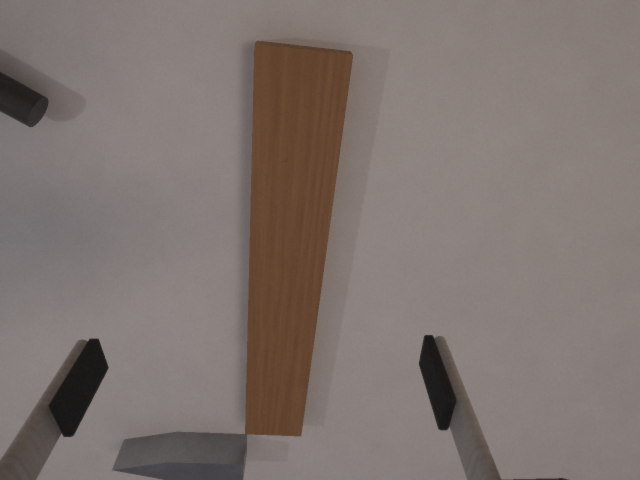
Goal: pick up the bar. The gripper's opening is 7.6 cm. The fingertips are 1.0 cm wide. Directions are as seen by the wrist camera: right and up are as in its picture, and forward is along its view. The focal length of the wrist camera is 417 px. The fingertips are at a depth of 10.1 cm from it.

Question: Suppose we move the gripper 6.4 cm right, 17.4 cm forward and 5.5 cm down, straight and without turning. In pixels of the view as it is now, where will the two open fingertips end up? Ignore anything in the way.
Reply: (339, 365) and (454, 363)

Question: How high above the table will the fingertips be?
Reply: 2.1 cm

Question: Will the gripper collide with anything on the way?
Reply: No.

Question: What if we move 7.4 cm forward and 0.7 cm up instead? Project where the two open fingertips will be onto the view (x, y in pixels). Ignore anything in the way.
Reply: (196, 286) and (378, 285)

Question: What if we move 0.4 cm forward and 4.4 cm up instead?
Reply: (113, 170) and (416, 170)

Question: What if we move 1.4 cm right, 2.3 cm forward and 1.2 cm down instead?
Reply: (192, 371) and (448, 368)

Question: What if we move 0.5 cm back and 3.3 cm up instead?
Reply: (93, 214) and (425, 213)

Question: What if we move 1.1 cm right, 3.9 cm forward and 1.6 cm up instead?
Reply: (198, 272) and (425, 271)

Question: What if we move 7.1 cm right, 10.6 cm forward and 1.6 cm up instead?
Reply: (359, 262) and (511, 261)
